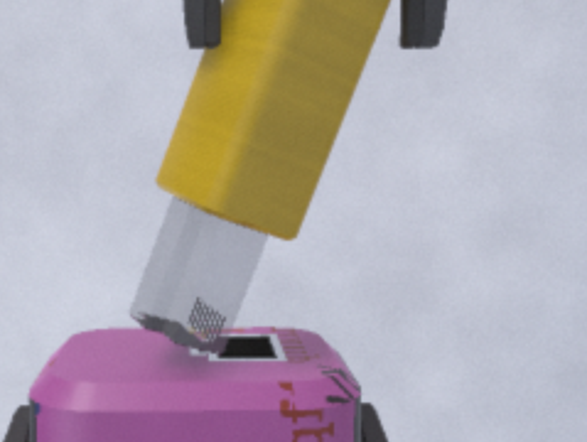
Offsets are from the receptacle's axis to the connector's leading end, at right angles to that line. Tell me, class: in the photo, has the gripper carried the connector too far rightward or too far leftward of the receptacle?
It has carried it too far leftward.
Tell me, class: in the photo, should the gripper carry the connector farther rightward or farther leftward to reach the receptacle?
It should carry it farther rightward.
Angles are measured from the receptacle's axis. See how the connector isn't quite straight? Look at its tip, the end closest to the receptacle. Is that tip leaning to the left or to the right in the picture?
Left
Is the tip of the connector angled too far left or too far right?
Too far left
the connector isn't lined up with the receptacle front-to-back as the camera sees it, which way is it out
forward, toward the camera
